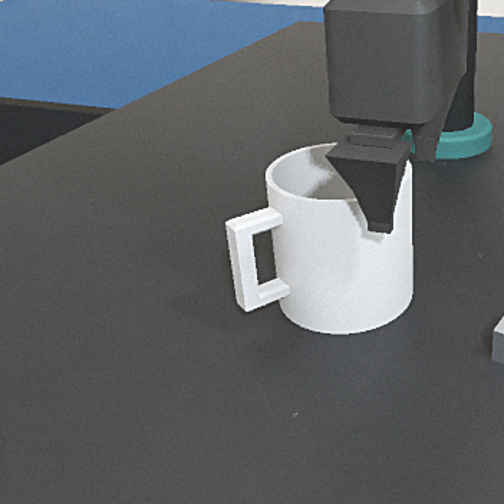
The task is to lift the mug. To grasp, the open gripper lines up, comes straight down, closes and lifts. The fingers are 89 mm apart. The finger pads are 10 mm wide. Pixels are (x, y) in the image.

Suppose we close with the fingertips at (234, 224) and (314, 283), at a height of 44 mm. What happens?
It's held firmly, and lifts cleanly.
